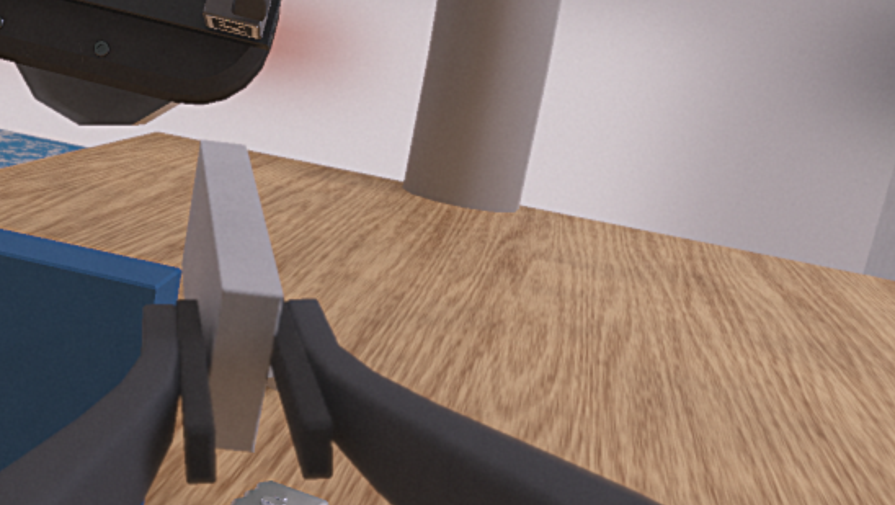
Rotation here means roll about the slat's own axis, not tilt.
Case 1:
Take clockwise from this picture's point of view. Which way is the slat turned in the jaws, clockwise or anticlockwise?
clockwise
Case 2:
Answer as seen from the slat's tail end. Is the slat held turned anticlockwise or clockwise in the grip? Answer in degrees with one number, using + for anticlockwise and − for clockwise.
-10
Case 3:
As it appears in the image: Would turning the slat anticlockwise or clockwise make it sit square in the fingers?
anticlockwise
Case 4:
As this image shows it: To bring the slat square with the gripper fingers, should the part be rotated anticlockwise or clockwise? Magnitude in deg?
anticlockwise, 10°
